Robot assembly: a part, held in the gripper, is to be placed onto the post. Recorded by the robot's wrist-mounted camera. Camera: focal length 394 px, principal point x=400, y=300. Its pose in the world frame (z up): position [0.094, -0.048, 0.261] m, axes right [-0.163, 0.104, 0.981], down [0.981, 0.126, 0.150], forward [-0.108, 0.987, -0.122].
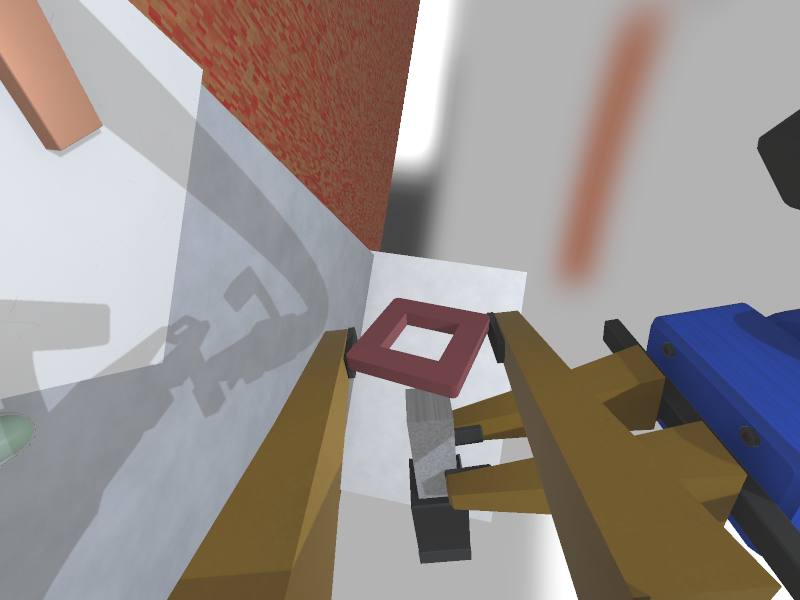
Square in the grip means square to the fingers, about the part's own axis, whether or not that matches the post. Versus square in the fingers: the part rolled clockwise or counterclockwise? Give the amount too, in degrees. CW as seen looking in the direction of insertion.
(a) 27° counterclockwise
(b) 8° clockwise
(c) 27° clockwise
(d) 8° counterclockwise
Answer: c

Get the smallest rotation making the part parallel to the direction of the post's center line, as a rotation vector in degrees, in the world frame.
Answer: [1, -2, 0]

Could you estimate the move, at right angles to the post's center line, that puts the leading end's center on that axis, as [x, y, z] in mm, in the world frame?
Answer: [1.2, -1.5, 0.4]

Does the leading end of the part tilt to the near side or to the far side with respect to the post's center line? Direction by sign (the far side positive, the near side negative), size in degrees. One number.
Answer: 0

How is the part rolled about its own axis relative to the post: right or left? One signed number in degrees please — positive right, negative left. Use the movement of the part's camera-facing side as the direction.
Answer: -27

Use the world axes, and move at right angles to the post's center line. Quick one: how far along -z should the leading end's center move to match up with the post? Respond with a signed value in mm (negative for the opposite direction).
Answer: -0.4

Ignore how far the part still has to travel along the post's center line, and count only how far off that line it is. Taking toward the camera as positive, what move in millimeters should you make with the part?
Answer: 1.9 mm

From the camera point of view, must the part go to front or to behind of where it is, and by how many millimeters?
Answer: To front, 1.9 mm

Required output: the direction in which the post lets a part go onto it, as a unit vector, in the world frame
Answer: [0.75, 0.64, 0.18]

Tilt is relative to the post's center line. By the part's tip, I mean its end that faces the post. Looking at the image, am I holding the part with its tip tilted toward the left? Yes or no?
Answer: Yes

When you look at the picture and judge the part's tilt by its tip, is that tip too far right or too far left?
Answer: The tip is too far left.
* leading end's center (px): x=421, y=347
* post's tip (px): x=428, y=403
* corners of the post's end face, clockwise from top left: x=405, y=389, x=447, y=384, x=453, y=418, x=406, y=423
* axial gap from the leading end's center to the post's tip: 19.4 mm
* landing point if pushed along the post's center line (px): x=427, y=398
